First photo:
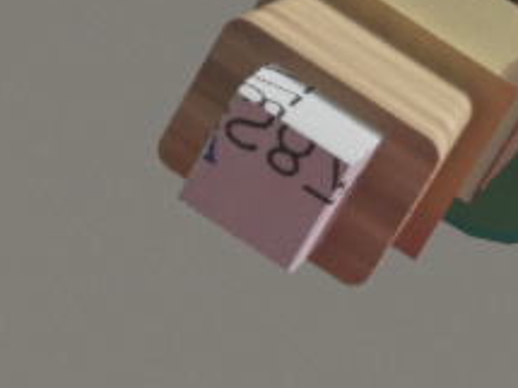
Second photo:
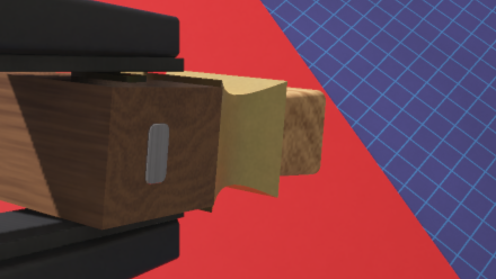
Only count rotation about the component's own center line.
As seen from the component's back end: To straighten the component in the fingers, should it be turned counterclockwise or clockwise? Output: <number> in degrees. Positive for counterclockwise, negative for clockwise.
4.6
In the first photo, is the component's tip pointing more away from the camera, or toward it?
Toward
